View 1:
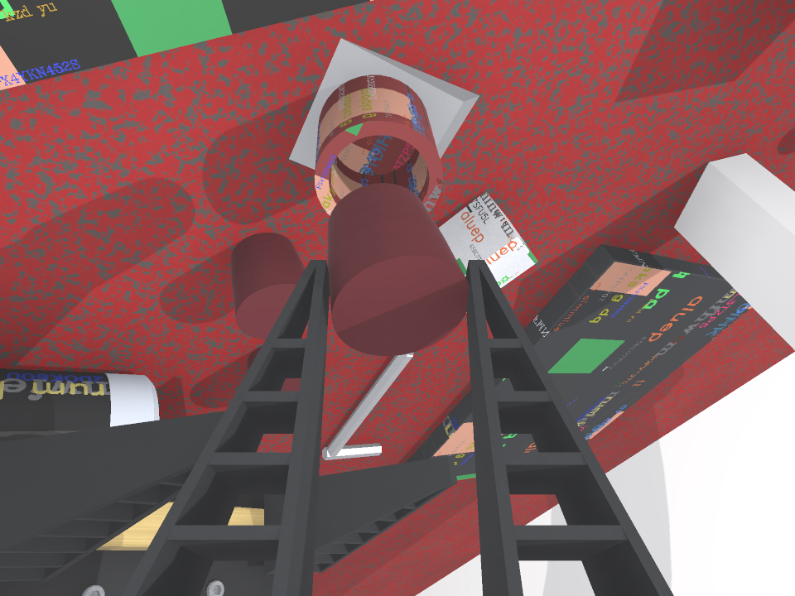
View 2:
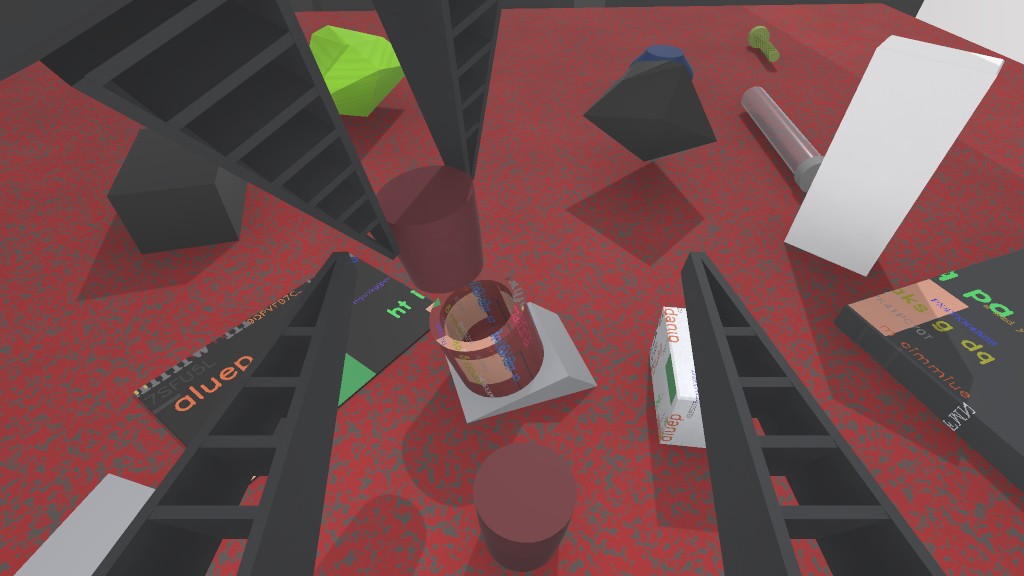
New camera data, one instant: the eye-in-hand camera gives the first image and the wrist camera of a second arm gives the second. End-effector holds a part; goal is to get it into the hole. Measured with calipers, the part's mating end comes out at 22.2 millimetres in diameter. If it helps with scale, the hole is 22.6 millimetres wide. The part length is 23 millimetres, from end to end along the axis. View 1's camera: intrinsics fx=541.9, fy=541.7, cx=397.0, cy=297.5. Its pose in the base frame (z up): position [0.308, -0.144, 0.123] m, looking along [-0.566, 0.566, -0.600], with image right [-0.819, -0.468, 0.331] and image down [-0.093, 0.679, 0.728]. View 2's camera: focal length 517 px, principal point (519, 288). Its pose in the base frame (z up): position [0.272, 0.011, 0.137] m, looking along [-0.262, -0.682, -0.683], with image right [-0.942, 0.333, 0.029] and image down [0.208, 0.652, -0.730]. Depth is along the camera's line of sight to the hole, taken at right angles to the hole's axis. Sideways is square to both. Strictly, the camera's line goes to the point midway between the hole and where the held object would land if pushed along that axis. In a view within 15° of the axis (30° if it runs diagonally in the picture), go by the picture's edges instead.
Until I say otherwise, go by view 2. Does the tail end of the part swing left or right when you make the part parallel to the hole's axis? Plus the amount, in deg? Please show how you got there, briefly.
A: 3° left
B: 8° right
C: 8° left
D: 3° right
Leading end at (446, 266)
20 mm back along its center line: (427, 204)
If it were straight, that would be at (416, 209)
The difference has a component of 11.6 px right
At about 4.27 px/mm, that's 11.6 / 4.27 = 2.7 mm
Its tail end leans asin(2.7 / 20) = 8° that way, so its leading end points left
Final answer: C

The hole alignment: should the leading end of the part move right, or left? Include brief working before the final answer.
Leading end at (446, 266), hole at (476, 309)
Gap along the axis ≈ 19.1 mm
Pushed straight in, it lands at (469, 310)
Its miss has a component of 6.1 px left
Scale that way ≈ 3.47 px/mm
Offset = 6.1 / 3.47 = 1.8 mm
Final answer: right

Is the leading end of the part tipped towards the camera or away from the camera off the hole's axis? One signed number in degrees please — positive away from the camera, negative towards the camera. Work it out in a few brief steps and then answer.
If it were straight, the part would be seen about 49° from end-on
It's seen about 49° from end-on
Its tail end leans 49 - 49 = 0°
Final answer: 0
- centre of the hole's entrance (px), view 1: (379, 182)
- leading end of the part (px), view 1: (377, 226)
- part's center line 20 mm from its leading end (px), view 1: (398, 296)
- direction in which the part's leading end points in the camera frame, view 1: [-0.20, -0.69, 0.69]
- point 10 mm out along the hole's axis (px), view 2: (464, 287)
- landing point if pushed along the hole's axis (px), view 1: (373, 177)
